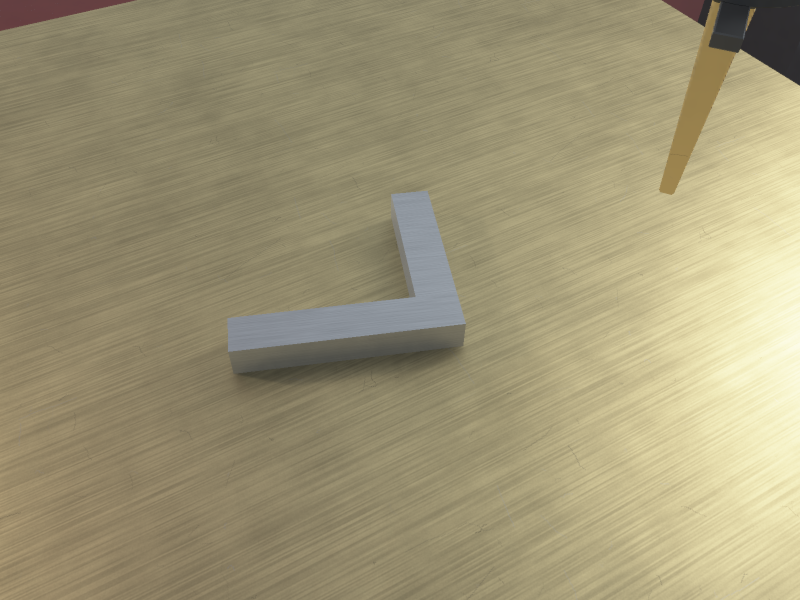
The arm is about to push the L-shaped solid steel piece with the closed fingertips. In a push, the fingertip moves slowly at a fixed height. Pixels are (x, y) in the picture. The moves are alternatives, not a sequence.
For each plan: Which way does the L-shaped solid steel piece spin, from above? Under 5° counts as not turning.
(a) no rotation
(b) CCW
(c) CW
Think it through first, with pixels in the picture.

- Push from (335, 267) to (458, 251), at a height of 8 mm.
Center of mass: (379, 297)
Looking along the push, its line passes 29 mm left of the center of mass.
Pushing on the left turns it clockwise.
Answer: c

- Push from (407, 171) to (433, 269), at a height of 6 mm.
Center of mass: (379, 297)
Looking along the push, its line passes 35 mm left of the center of mass.
Pushing on the left turns it clockwise.
Answer: c

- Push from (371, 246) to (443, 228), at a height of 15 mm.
Center of mass: (379, 297)
Looking along the push, its line passes 35 mm left of the center of mass.
Pushing on the left turns it clockwise.
Answer: c

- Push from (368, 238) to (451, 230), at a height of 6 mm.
Center of mass: (379, 297)
Looking along the push, its line passes 51 mm left of the center of mass.
Pushing on the left turns it clockwise.
Answer: c

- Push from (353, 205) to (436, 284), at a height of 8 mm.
Center of mass: (379, 297)
Looking along the push, its line passes 33 mm left of the center of mass.
Pushing on the left turns it clockwise.
Answer: c

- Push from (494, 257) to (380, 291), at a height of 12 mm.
Center of mass: (379, 297)
Looking along the push, its line passes 1 mm right of the center of mass.
That leaves almost no lever to turn it.
Answer: a
